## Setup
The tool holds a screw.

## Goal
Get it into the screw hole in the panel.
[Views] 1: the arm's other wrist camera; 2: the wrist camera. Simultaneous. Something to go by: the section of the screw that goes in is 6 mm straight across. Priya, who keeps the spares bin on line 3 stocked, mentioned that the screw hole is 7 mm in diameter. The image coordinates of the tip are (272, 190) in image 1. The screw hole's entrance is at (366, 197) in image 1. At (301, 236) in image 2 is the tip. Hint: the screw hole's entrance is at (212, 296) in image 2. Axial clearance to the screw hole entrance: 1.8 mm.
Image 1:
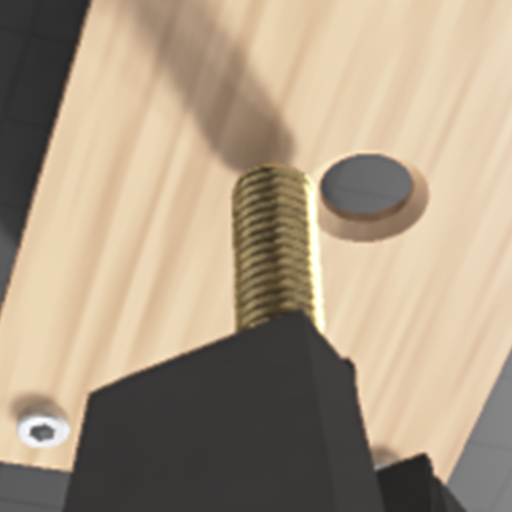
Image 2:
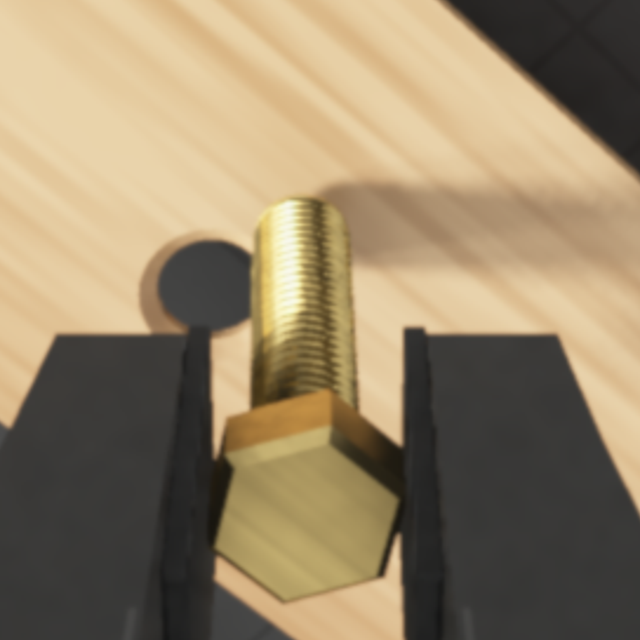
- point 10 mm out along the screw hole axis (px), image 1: (371, 299)
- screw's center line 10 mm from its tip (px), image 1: (277, 296)
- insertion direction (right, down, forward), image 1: [-0.08, -0.57, 0.82]
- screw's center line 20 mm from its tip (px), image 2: (304, 401)
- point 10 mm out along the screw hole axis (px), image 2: (213, 372)
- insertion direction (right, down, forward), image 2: [-0.05, -0.48, 0.87]
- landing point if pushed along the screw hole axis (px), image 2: (300, 223)
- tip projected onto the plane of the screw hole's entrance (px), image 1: (272, 173)
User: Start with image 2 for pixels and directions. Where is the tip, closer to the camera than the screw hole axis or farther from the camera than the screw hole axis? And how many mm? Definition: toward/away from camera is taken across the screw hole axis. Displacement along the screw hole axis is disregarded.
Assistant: 4.7 mm closer
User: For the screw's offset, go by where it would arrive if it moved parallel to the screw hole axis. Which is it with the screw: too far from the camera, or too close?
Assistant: Too close to the camera, 4.7 mm.
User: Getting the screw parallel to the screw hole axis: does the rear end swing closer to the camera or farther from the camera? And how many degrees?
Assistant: 1° closer
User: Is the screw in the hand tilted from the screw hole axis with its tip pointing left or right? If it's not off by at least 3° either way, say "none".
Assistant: none
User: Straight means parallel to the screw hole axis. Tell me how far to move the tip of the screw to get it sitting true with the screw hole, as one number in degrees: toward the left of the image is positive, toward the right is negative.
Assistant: 2°
